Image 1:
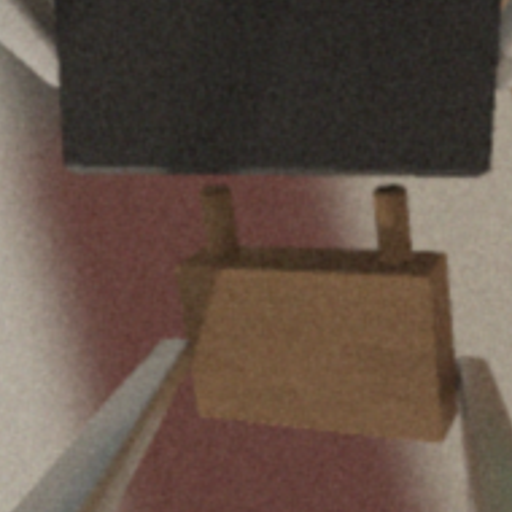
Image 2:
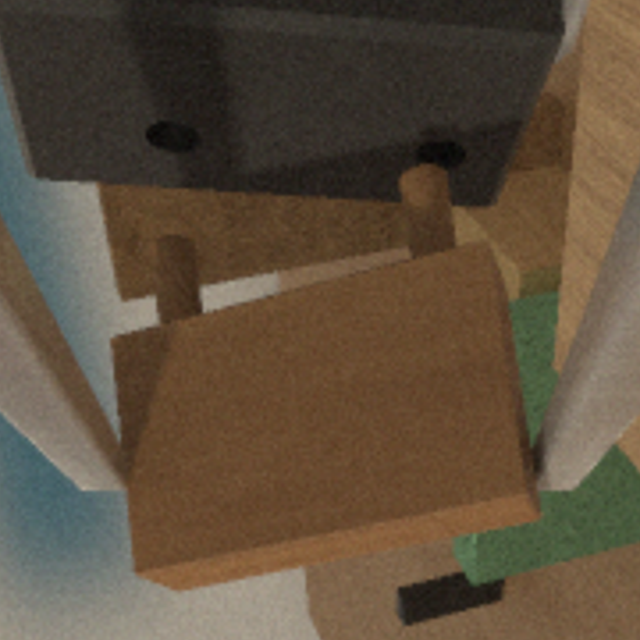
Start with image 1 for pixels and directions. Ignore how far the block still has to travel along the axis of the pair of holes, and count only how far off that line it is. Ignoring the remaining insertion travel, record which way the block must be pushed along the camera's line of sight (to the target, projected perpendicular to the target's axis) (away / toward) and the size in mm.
Toward, 1.9 mm

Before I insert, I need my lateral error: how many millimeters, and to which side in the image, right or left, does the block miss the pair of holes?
1.6 mm, left

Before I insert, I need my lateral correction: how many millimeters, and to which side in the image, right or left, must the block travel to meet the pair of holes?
1.6 mm, right

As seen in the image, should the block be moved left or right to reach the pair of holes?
Right

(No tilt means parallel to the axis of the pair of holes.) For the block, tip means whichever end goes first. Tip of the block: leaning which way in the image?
Left

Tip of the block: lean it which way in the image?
Right

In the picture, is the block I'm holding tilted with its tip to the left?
Yes
